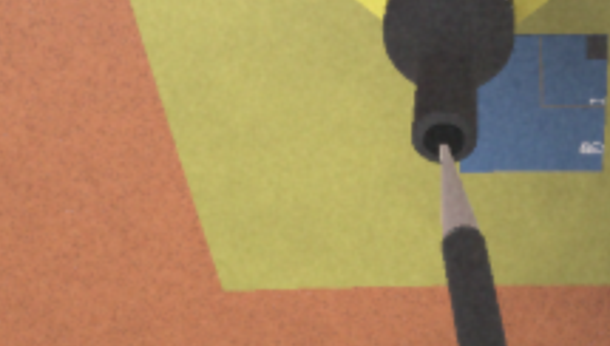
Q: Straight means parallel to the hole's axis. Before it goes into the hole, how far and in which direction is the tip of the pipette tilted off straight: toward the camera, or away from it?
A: 8° toward the camera
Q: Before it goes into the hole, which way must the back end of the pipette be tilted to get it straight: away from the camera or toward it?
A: The back end must be tilted 8° toward the camera.
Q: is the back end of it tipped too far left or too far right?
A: right
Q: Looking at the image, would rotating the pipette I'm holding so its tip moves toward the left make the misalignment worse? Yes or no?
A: Yes
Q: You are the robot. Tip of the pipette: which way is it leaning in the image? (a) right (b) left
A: b
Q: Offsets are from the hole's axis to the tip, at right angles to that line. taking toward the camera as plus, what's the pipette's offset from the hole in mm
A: +6.3 mm
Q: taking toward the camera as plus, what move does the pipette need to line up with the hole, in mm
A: -6.3 mm
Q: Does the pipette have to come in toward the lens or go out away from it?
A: out
